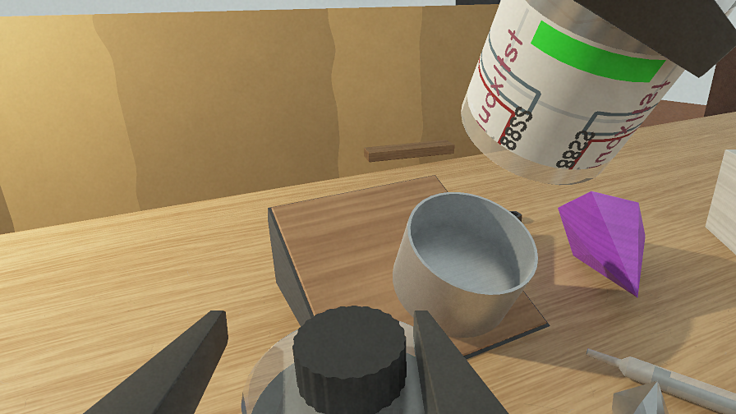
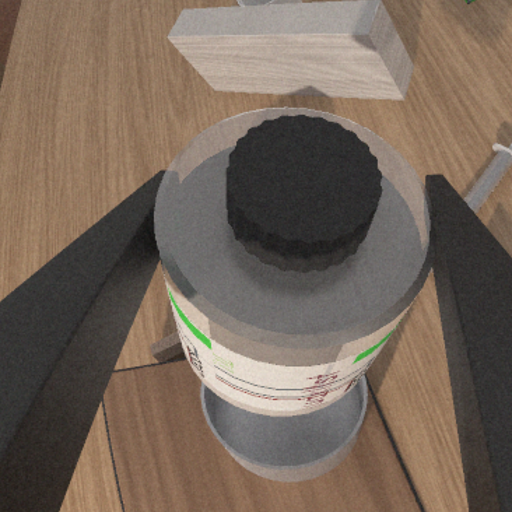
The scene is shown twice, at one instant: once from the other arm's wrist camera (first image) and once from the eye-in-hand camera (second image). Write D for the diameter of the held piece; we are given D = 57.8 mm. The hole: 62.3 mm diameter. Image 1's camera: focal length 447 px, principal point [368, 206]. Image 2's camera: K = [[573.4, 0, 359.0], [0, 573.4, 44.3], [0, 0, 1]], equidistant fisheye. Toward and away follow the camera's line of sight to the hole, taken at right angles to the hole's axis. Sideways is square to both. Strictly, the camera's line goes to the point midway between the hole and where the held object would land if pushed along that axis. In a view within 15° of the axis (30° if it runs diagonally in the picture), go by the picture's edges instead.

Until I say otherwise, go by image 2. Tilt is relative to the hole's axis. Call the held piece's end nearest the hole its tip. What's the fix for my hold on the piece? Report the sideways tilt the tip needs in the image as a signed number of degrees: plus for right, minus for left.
6°
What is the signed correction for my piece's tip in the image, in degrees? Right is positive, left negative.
6°
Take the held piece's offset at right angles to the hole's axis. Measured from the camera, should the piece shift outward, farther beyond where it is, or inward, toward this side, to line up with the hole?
Inward
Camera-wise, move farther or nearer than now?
Nearer
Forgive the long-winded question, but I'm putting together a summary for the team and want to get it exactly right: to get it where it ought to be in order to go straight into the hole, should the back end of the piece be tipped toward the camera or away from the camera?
Away
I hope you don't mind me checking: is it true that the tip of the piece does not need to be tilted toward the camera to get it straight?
No
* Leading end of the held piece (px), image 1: [533, 130]
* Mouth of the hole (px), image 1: [472, 238]
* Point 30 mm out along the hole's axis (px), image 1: [494, 194]
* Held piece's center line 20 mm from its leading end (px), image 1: [557, 88]
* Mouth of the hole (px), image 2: [283, 391]
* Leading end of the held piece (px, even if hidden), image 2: [278, 324]
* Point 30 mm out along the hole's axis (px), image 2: [278, 368]
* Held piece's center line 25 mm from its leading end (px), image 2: [283, 290]
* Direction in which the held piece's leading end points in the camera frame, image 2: [-0.18, 0.74, 0.64]
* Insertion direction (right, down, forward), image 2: [-0.06, 0.78, 0.63]
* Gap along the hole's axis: 66.1 mm
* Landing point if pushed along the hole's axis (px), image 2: [288, 386]
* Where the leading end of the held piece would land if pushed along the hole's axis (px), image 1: [477, 241]
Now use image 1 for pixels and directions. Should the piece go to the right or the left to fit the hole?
It should go to the left.
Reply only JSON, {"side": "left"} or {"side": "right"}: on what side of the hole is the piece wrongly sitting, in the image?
{"side": "right"}
